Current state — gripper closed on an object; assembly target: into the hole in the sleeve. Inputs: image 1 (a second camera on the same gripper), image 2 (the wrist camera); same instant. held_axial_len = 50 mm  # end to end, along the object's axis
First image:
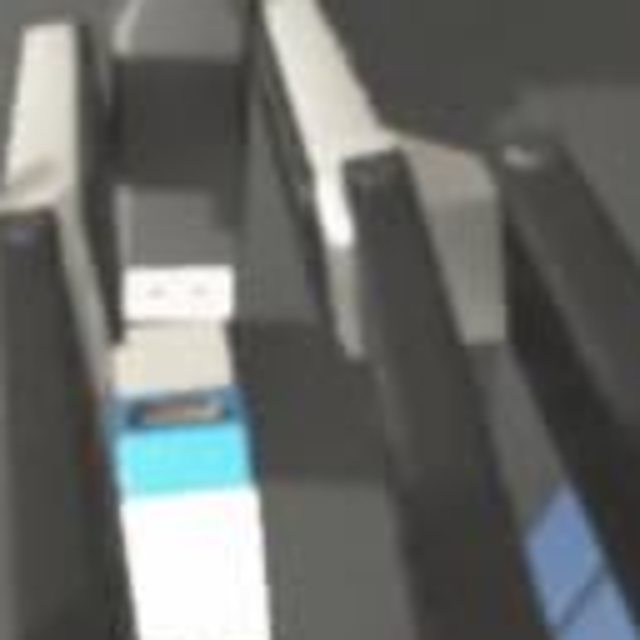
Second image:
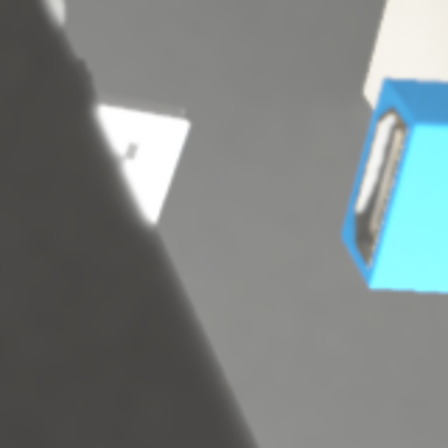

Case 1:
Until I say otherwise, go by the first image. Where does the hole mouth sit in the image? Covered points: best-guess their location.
(178, 411)
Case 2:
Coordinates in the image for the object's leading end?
(177, 308)
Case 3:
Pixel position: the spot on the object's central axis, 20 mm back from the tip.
(178, 183)
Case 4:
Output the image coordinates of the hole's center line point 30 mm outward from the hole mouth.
(160, 245)
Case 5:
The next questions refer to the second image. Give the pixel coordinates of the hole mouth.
(376, 181)
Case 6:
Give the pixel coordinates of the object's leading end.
(163, 174)
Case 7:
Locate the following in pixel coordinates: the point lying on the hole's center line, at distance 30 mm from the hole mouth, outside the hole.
(61, 163)
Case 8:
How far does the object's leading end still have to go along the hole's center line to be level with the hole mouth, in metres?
0.021 m
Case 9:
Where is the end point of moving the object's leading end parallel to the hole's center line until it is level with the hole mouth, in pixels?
(391, 187)
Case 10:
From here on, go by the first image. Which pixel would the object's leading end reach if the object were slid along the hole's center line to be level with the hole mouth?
(189, 424)
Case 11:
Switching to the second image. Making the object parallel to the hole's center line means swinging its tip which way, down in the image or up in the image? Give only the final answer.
up
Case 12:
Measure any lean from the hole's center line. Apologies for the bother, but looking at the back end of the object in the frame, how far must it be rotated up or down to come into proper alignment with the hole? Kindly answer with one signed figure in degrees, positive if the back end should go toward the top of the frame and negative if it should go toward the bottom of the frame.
-7°
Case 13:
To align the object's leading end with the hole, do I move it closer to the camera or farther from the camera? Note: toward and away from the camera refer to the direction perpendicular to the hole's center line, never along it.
farther
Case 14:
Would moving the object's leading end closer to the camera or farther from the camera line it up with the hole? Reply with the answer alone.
farther
